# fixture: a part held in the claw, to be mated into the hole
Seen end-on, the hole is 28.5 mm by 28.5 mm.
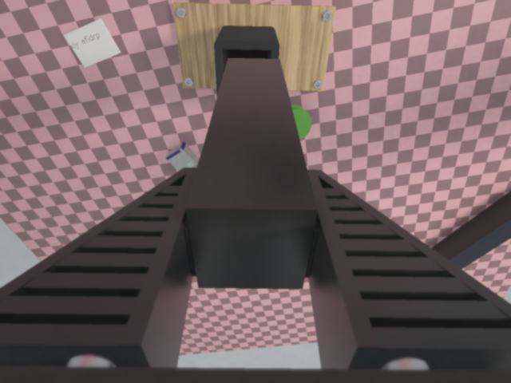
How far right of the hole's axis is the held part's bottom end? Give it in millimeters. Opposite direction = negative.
4.1
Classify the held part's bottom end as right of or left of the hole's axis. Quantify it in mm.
Right, 4.1 mm
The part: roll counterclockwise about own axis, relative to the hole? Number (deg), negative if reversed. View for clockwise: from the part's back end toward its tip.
0
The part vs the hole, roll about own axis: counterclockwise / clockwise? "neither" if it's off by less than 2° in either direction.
neither
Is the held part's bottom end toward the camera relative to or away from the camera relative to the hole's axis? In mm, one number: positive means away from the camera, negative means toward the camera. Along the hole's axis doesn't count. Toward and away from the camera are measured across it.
-4.8
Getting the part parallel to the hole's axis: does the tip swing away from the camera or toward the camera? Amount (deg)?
0°
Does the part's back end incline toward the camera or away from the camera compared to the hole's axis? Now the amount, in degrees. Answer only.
0°
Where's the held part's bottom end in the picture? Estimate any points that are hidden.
(253, 84)
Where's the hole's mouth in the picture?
(246, 74)
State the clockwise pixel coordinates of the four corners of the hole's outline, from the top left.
(222, 49), (271, 50), (268, 98), (224, 97)
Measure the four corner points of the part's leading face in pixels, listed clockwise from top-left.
(228, 58), (279, 59), (276, 108), (229, 108)
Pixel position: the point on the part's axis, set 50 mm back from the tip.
(253, 126)
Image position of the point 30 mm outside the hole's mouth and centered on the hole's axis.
(245, 91)
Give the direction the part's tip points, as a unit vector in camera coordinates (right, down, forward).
[0.00, -0.60, 0.80]
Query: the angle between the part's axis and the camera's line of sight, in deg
18°
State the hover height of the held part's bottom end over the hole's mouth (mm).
33.0 mm
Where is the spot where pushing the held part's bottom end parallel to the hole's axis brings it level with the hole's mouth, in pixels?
(253, 67)
